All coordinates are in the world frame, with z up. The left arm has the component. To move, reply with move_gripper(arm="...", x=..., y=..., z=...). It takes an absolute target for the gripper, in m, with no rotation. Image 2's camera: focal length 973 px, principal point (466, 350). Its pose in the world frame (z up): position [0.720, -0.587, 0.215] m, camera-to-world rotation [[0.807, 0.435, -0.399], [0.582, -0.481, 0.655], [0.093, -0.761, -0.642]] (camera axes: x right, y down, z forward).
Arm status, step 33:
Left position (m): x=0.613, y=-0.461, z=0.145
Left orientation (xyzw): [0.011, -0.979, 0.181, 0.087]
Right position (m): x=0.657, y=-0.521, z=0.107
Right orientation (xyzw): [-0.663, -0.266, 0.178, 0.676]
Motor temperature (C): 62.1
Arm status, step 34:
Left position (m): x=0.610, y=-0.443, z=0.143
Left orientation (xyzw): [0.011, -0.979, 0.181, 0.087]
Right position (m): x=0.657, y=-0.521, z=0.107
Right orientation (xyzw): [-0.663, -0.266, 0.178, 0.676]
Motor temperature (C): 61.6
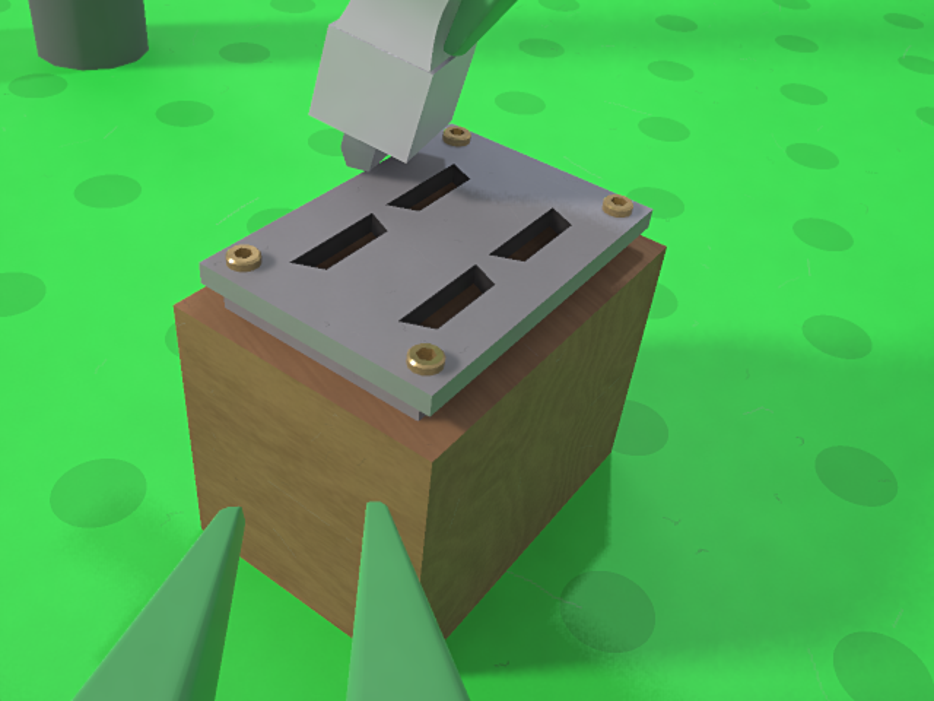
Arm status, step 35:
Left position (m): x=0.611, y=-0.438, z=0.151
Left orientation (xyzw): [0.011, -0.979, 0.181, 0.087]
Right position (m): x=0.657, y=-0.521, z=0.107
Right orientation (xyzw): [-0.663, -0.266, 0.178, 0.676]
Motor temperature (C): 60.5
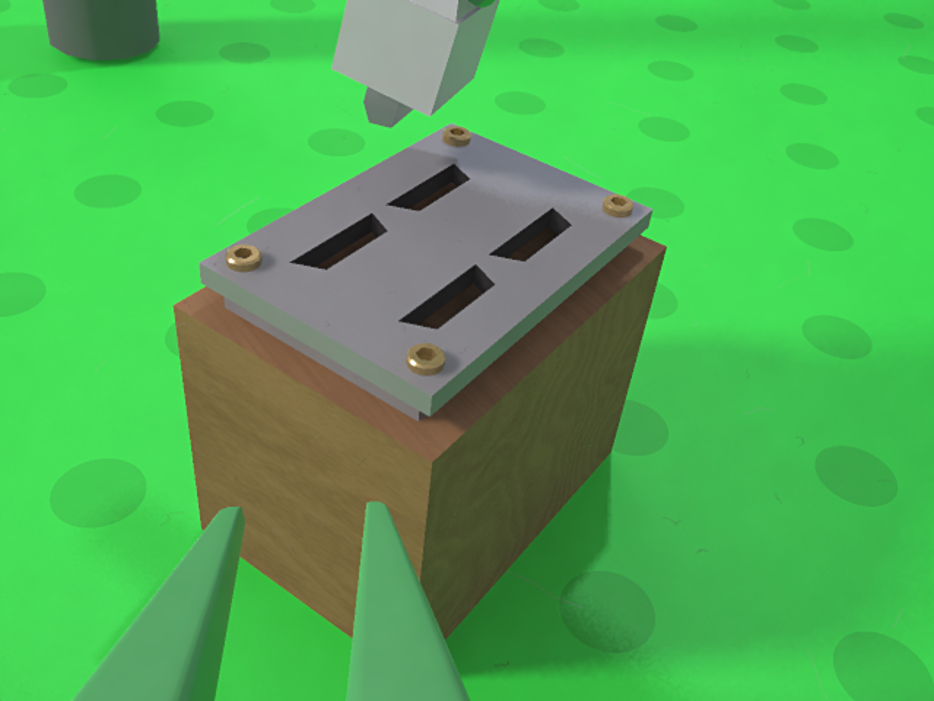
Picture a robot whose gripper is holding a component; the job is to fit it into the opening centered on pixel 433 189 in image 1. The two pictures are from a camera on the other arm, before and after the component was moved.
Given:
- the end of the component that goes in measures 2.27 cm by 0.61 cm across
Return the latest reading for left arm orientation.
[0.011, -0.979, 0.181, 0.087]
